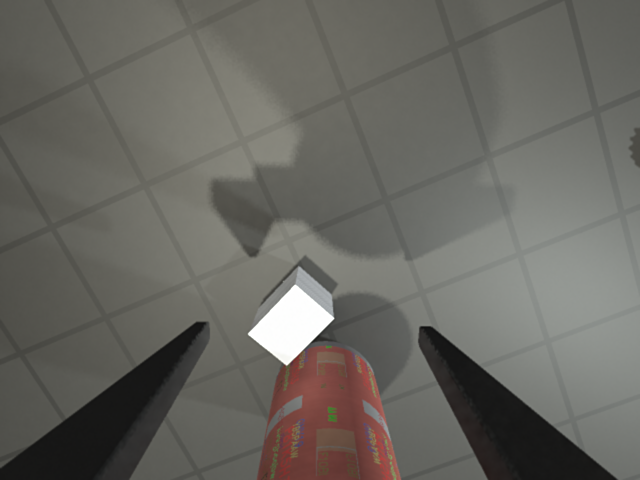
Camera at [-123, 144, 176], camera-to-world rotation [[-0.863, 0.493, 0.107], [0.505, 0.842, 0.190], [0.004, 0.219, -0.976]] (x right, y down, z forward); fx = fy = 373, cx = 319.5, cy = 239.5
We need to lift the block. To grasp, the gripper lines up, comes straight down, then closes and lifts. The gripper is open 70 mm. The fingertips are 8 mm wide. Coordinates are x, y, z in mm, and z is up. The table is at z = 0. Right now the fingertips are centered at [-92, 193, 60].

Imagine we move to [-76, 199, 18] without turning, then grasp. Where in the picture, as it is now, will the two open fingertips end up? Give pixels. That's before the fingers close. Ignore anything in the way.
[215, 315] and [369, 319]

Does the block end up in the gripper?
Yes
